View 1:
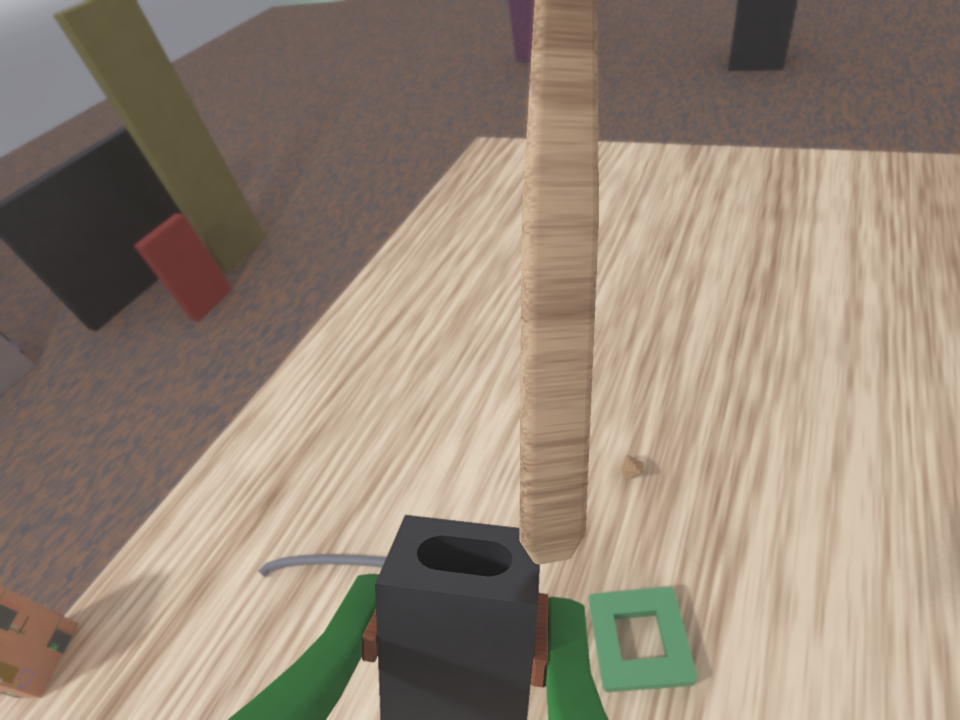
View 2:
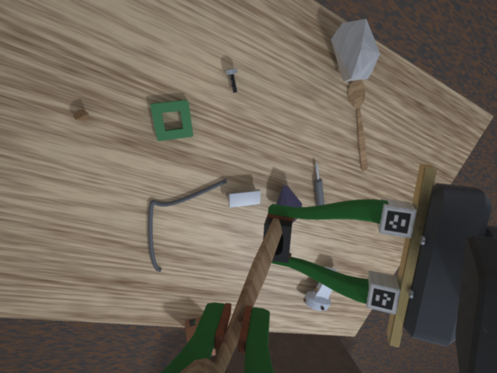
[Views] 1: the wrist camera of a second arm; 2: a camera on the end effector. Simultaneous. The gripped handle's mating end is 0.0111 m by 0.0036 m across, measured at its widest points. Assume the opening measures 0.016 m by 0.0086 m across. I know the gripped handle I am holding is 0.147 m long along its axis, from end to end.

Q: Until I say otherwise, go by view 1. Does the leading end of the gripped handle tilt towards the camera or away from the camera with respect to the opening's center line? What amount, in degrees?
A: Towards, 5°

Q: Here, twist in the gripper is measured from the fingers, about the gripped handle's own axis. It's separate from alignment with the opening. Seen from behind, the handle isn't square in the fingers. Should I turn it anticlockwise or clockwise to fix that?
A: clockwise

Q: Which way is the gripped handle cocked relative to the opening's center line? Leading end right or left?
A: Right

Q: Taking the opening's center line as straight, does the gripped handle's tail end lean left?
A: Yes

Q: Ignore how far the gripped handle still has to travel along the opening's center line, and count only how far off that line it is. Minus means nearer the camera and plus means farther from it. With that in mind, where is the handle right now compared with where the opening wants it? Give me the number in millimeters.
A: -0.9 mm

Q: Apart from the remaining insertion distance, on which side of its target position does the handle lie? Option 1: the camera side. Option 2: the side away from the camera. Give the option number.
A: 1

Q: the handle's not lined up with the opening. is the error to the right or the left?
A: to the right

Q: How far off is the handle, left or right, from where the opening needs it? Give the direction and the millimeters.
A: 14.4 mm right

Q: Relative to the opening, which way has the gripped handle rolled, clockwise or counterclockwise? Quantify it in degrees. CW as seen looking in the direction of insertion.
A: Counterclockwise, 23°

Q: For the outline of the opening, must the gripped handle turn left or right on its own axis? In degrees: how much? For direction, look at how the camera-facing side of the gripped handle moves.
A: Left, 23°
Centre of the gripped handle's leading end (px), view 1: [552, 558]
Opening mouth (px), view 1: [464, 555]
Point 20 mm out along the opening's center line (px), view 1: [468, 449]
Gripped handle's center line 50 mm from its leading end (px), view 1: [560, 243]
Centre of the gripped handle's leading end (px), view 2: [278, 223]
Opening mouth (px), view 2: [276, 243]
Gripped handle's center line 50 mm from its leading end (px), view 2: [260, 266]
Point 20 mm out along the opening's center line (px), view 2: [273, 258]
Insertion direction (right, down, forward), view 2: [0.18, -0.22, 0.96]
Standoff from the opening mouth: 1.8 mm
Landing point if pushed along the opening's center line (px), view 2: [278, 222]
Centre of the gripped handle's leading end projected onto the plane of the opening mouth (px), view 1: [551, 566]
